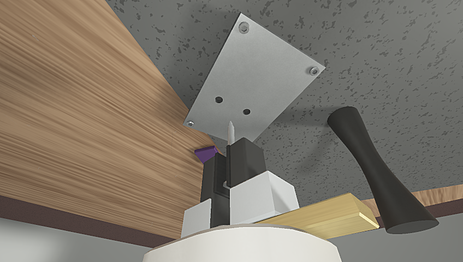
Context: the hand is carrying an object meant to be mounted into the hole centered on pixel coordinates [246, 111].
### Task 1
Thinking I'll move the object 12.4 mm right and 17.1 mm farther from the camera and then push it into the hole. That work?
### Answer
Yes. It's already straight, so go ahead.
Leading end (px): (230, 121)
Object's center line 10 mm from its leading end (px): (230, 131)
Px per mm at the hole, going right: 1.2
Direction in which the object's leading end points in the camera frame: [0.00, -0.73, 0.68]
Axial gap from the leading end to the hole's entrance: 28.1 mm
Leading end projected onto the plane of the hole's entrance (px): (229, 96)
